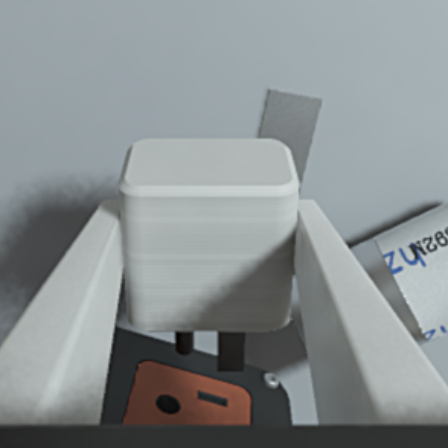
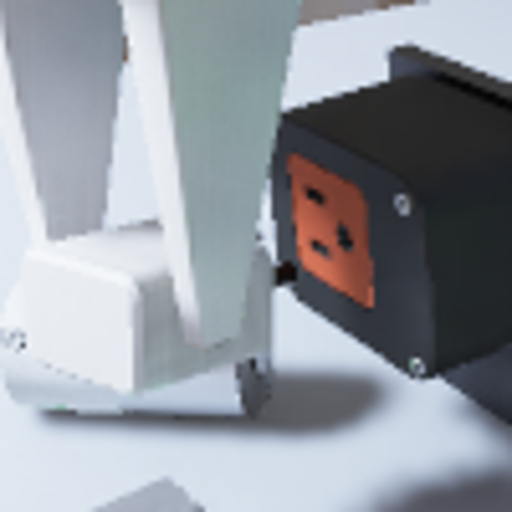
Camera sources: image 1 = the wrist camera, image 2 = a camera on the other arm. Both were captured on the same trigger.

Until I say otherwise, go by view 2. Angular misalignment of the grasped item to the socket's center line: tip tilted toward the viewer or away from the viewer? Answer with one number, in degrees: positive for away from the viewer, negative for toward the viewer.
18

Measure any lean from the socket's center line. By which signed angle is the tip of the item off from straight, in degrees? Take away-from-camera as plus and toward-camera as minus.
+18°

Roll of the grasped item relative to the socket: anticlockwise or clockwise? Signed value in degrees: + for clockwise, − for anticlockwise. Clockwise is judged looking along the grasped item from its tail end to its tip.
-5

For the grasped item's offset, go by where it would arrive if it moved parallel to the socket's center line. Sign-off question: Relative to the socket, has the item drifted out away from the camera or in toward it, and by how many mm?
Out away from the camera, 1.7 mm

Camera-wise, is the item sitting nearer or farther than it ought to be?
farther

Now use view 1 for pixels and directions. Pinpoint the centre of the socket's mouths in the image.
(191, 410)

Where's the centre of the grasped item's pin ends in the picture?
(208, 349)

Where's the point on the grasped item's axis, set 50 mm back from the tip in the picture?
(208, 170)

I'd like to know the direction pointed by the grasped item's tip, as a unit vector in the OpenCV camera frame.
[0.00, 0.92, 0.38]

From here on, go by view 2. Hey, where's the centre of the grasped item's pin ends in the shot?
(271, 266)

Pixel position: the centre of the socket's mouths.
(329, 229)

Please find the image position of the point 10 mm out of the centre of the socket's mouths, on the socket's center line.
(289, 243)

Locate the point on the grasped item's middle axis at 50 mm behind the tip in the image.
(85, 320)

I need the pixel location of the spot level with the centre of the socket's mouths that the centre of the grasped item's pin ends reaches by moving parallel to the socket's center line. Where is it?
(331, 245)

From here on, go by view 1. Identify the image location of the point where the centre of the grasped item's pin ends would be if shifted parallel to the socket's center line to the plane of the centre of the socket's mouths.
(192, 400)

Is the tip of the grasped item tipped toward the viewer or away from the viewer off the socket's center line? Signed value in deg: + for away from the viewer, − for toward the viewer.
13

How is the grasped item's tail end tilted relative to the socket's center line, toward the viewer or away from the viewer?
toward
